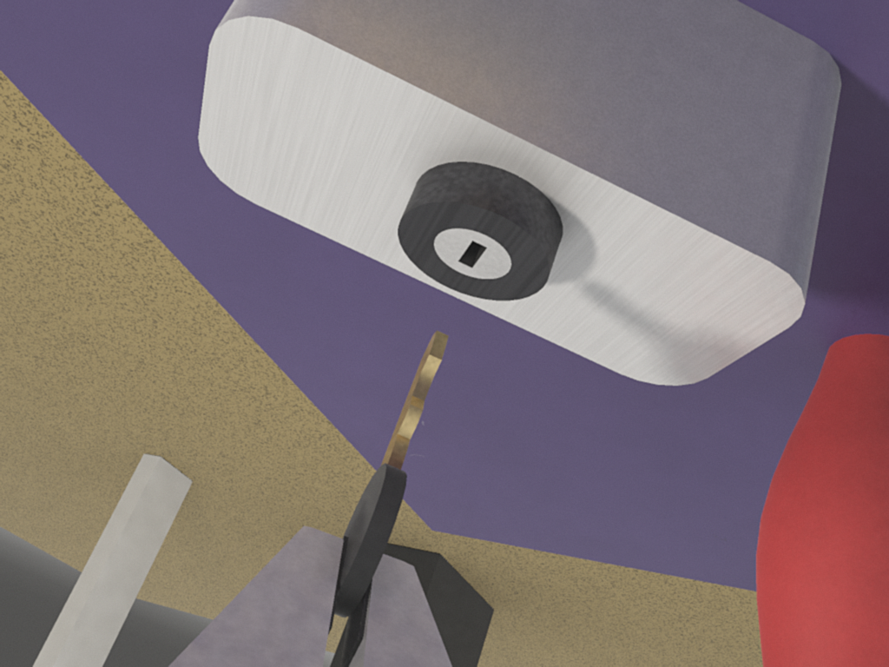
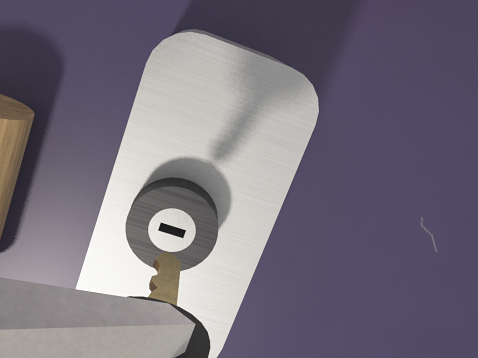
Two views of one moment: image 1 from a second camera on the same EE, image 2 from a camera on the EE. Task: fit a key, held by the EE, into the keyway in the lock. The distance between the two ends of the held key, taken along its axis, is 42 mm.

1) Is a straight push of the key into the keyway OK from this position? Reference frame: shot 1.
Yes. It's lined up and straight, so guide it straight in.
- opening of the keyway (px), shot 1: [472, 254]
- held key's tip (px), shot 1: [440, 335]
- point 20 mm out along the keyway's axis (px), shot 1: [430, 363]
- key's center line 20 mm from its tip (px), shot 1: [395, 456]
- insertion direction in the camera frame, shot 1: [0.31, -0.83, 0.47]
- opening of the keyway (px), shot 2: [172, 230]
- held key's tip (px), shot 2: [167, 256]
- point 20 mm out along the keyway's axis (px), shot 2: [166, 265]
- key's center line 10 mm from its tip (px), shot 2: [164, 276]
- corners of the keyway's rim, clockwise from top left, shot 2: [160, 222], [186, 230], [183, 238], [157, 230]
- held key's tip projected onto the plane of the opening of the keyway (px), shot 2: [171, 230]
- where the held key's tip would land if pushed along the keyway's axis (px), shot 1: [471, 253]
